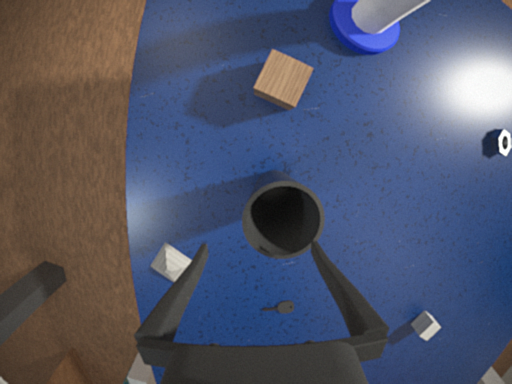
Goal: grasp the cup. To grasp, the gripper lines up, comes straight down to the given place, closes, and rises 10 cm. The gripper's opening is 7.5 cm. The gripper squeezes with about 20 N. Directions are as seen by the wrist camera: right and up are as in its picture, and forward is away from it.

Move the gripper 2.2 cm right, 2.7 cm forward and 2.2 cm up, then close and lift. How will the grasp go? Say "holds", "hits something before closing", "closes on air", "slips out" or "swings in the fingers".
holds

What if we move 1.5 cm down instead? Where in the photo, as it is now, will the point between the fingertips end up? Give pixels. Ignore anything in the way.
(259, 269)

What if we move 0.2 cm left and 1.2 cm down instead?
(256, 265)

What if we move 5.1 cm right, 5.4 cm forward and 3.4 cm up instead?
(313, 200)
